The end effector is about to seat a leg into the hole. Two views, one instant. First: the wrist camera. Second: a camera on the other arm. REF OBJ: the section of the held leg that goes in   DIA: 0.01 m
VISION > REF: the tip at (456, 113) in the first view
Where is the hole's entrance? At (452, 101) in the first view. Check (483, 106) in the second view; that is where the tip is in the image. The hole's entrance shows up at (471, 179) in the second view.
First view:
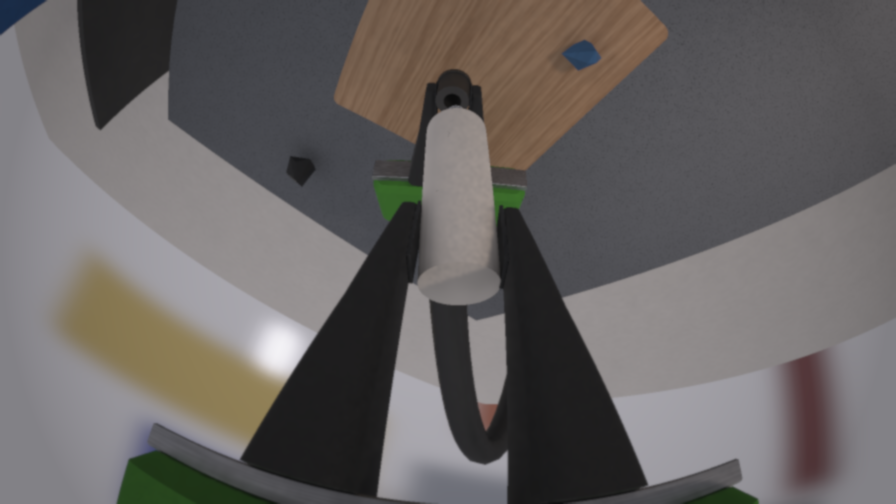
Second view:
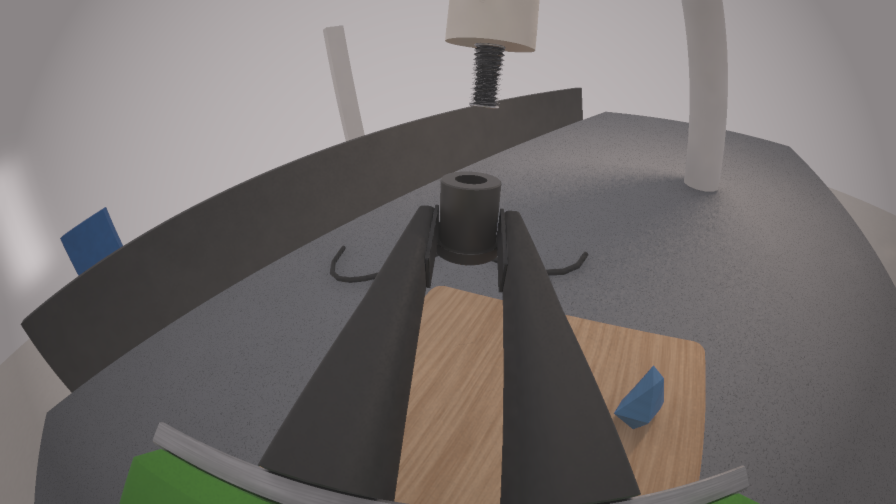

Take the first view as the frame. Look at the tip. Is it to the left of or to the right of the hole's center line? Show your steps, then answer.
Tip at (456, 113), hole at (452, 101)
Gap along the axis ≈ 23.3 mm
Pushed straight in, it lands at (457, 94)
Its miss has a component of 4.7 px right
Scale that way ≈ 1.72 px/mm
Offset = 4.7 / 1.72 = 2.7 mm
=> right
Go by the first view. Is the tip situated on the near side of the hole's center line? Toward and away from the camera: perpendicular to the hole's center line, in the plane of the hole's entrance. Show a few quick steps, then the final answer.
The first view: tip at (456, 113), hole at (452, 101)
The second view: tip at (483, 106), hole at (471, 179)
Let g be the gap along the axis, d the offset away from the first view's camera, and s the offset to the right in the first view
s ≈ 2.7 mm
In the first view it looks 6.1 mm out along the axis: 0.45 g + 0.89 d - 0.01 s = 6.1
In the second view it looks 23.7 mm out along the axis: 0.96 g - 0.29 d - 0.01 s = 23.7
Solving: g = 23.2 mm, d = -4.9 mm
=> yes
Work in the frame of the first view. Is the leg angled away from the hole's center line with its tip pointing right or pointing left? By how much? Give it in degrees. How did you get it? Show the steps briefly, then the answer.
Tip at (456, 113)
50 mm back along its center line: (457, 172)
If it were straight, that would be at (450, 172)
The difference has a component of 6.6 px right
At about 2.47 px/mm, that's 6.6 / 2.47 = 2.7 mm
Its rear end leans asin(2.7 / 50) = 3° that way, so its tip points left
=> 3° left
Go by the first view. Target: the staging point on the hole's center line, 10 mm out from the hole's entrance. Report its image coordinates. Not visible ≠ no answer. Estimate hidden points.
(451, 109)
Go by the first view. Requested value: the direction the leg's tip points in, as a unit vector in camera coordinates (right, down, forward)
[0.01, -0.80, 0.60]
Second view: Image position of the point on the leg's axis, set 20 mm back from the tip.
(490, 46)
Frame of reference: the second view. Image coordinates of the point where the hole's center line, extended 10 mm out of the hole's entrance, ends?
(472, 149)
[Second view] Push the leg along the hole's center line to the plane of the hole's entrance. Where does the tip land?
(479, 175)
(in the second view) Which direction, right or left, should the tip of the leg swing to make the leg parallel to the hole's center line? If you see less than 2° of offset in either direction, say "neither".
right
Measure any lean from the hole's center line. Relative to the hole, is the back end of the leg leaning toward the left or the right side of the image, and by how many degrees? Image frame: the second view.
Toward the right side, 3 degrees
